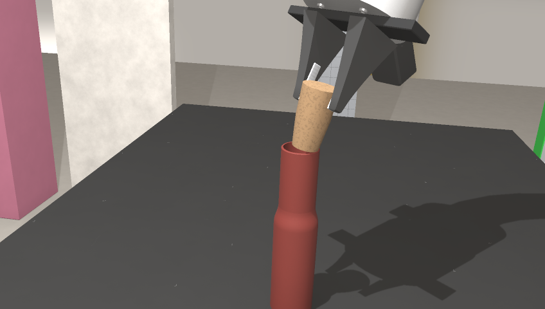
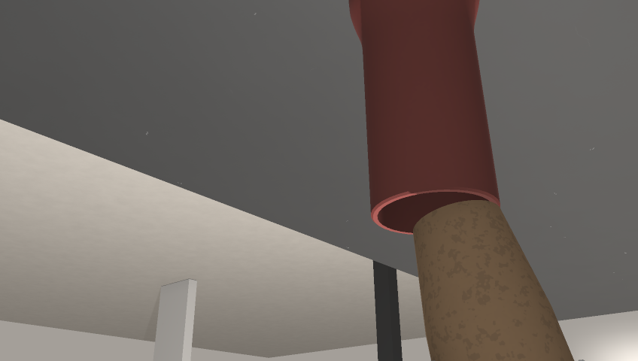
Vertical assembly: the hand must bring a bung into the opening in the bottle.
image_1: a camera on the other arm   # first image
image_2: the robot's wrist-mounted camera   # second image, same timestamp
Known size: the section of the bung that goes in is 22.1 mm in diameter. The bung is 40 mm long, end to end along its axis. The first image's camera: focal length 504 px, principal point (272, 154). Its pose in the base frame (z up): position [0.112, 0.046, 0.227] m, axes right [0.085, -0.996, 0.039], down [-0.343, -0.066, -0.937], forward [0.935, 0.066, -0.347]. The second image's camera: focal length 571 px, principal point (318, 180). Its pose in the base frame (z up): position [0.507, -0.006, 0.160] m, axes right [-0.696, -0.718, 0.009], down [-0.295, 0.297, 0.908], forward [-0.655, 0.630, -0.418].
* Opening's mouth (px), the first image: (300, 147)
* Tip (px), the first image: (305, 146)
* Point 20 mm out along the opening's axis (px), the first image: (302, 117)
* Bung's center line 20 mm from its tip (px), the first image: (313, 117)
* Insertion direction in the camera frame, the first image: [-0.04, 0.94, 0.35]
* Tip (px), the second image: (456, 222)
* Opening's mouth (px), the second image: (434, 214)
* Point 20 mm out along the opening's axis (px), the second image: (445, 317)
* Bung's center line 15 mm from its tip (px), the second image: (479, 295)
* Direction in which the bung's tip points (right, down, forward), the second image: [-0.15, -0.84, 0.53]
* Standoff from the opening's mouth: 0.002 m
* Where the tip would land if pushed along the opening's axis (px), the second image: (455, 214)
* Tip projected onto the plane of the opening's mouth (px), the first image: (305, 149)
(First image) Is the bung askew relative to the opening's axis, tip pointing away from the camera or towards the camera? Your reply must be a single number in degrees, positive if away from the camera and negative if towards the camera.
0
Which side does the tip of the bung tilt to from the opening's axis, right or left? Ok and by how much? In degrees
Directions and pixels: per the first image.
11° left
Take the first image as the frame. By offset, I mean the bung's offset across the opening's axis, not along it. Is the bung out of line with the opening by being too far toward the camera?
Yes
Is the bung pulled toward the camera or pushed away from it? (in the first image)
pulled
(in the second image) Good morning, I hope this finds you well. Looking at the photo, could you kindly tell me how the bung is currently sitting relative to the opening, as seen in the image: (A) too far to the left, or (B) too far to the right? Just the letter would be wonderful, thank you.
B
